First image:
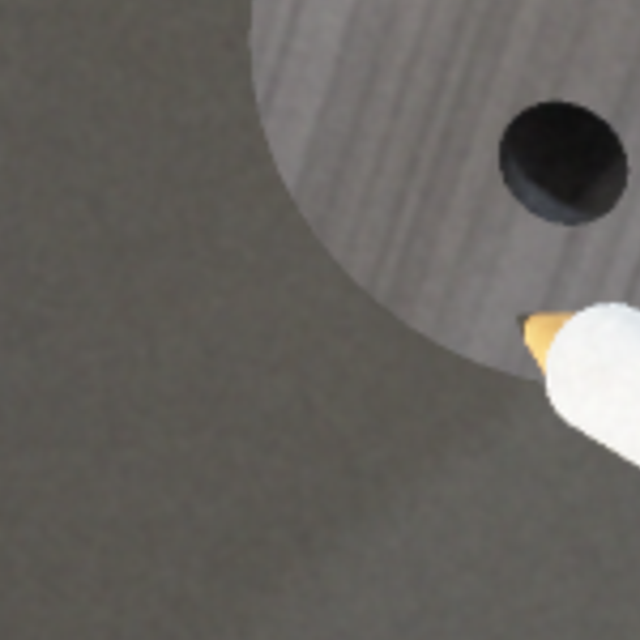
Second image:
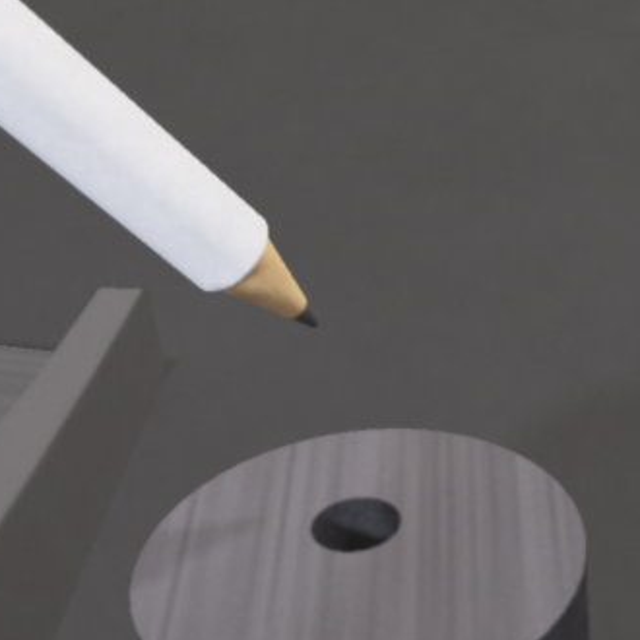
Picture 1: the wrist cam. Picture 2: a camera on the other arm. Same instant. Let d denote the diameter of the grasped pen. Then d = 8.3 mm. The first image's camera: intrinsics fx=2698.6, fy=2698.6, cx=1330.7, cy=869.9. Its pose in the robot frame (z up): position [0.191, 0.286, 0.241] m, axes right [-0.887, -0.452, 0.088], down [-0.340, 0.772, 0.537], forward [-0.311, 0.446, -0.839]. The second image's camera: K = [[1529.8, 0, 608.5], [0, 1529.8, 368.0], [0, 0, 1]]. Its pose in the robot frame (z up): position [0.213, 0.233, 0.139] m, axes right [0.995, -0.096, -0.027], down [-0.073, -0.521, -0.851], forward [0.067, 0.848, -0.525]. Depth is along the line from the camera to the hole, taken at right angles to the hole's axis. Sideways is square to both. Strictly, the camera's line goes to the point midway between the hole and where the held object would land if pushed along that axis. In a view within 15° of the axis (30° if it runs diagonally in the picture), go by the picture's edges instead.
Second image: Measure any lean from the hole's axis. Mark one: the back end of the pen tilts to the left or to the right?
left
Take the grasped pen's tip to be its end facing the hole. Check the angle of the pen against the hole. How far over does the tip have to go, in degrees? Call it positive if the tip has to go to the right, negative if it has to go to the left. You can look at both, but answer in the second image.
-32°
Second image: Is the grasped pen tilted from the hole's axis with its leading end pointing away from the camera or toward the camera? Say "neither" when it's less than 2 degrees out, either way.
away
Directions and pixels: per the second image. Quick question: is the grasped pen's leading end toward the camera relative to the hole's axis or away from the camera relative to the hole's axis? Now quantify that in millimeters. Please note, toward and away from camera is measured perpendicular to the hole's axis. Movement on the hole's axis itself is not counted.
away, 3.3 mm
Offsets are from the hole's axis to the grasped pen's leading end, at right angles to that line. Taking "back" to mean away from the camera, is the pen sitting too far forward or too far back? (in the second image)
too far back
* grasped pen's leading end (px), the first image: (521, 319)
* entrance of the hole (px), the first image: (563, 164)
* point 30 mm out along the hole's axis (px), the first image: (491, 315)
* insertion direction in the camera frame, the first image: [-0.09, -0.54, 0.84]
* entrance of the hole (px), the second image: (356, 524)
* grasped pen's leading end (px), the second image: (315, 324)
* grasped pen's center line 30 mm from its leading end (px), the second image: (85, 128)
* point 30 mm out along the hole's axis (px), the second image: (318, 260)
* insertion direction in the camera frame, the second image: [0.03, 0.85, 0.53]
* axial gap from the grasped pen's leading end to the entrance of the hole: 21.7 mm
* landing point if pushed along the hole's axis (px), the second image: (342, 506)
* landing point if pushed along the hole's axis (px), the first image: (569, 210)
